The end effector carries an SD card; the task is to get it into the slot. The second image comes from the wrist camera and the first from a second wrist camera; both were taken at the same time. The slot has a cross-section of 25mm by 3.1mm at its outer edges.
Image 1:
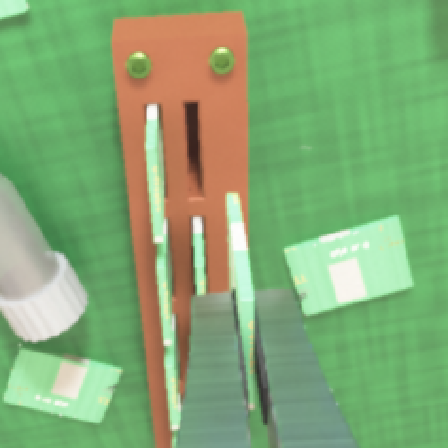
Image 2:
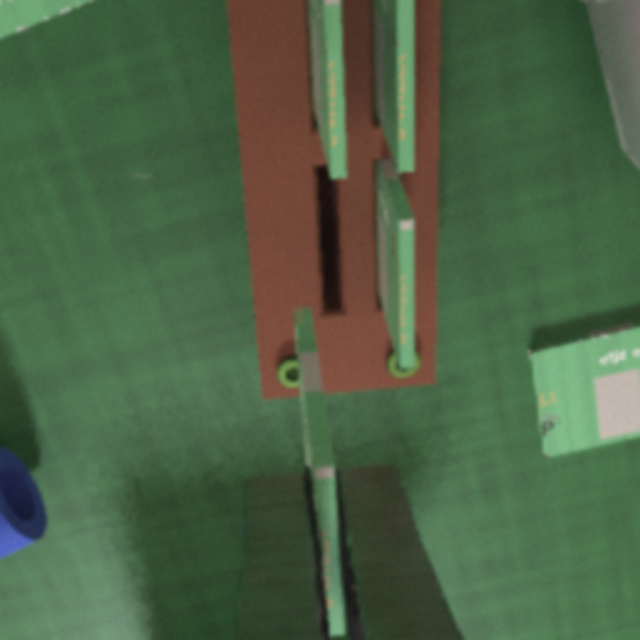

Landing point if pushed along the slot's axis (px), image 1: (222, 150)
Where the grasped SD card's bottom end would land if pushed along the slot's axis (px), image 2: (286, 247)
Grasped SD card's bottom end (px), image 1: (233, 246)
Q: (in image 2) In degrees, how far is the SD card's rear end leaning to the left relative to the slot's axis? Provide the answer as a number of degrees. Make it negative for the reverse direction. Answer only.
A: 0.6
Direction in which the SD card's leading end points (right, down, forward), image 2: [-0.03, -0.59, 0.81]
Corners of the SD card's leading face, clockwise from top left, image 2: (293, 307), (310, 306), (321, 463), (305, 464)
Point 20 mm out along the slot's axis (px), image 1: (196, 196)
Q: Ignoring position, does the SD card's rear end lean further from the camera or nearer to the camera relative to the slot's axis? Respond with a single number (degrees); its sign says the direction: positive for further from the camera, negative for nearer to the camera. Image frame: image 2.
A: 0.3
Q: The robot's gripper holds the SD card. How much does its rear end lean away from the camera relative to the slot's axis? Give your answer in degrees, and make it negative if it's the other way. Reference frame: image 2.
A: 0.3
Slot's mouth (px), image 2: (330, 242)
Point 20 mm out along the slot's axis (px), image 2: (344, 305)
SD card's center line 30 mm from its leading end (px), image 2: (328, 543)
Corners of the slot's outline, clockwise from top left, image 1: (184, 103), (198, 103), (202, 198), (189, 198)
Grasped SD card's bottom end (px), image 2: (308, 388)
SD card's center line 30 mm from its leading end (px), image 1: (247, 349)
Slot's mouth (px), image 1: (193, 153)
